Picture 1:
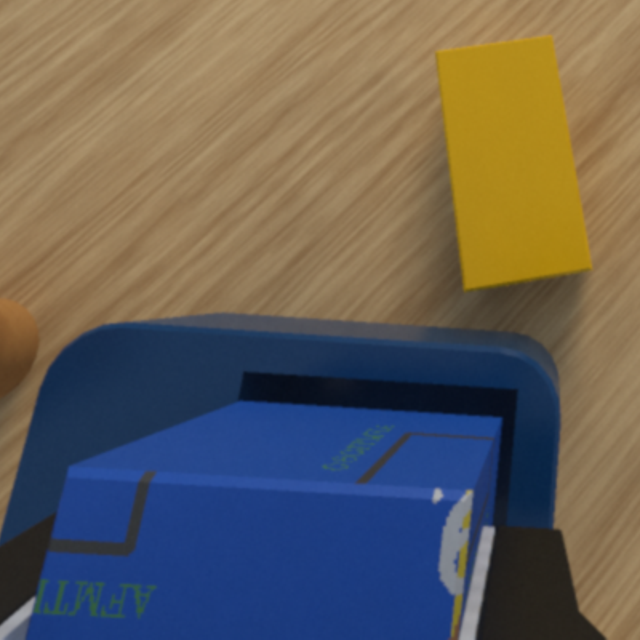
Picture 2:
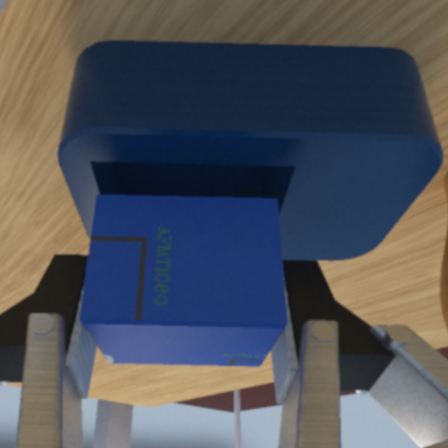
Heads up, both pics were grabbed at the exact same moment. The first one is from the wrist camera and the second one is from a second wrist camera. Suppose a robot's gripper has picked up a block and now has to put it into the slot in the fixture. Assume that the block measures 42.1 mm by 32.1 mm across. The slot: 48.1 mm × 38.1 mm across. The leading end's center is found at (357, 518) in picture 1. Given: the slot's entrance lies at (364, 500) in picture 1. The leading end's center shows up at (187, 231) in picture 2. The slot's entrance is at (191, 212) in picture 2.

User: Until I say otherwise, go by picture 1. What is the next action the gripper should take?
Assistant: It's lined up and straight, so slide it straight in.
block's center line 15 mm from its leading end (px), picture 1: (315, 569)
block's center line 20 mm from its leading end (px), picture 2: (185, 300)
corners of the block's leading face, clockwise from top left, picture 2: (100, 194), (273, 198), (254, 261), (119, 258)
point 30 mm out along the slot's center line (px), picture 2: (189, 313)
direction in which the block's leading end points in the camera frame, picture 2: [0.02, -0.91, 0.41]
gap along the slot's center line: 6 mm
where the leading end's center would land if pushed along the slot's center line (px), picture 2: (187, 212)
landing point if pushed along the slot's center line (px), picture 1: (371, 501)
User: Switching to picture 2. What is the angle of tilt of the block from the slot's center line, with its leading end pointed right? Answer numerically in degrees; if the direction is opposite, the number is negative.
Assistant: 0
